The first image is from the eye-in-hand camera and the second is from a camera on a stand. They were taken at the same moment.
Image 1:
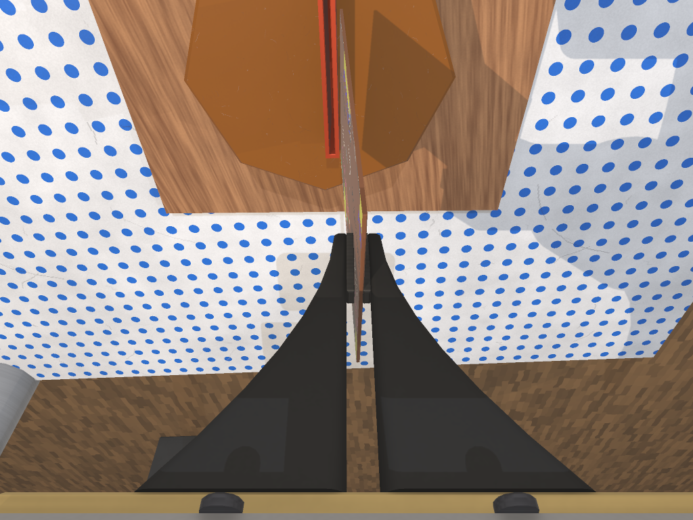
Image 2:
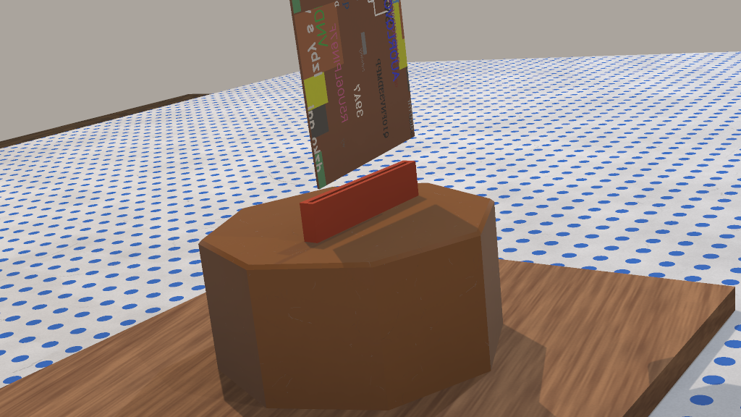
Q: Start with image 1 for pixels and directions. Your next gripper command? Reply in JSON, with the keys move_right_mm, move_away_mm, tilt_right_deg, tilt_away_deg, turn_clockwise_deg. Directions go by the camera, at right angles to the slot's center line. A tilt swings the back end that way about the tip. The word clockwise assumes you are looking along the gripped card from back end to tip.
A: {"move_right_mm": -4.2, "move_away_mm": 0.3, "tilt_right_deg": -3, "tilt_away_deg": -6, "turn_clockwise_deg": -1}
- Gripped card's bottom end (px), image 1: (341, 93)
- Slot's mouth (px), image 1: (329, 85)
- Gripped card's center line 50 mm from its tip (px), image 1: (350, 193)
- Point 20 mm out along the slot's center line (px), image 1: (328, 111)
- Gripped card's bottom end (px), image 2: (369, 161)
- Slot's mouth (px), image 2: (361, 180)
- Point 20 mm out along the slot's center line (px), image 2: (354, 122)
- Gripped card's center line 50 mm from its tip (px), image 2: (350, 10)
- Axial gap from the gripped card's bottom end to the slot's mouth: 6.9 mm
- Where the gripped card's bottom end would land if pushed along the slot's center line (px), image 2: (371, 181)
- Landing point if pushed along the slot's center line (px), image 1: (341, 85)
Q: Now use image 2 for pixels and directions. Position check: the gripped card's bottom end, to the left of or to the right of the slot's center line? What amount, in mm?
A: Right, 3.3 mm
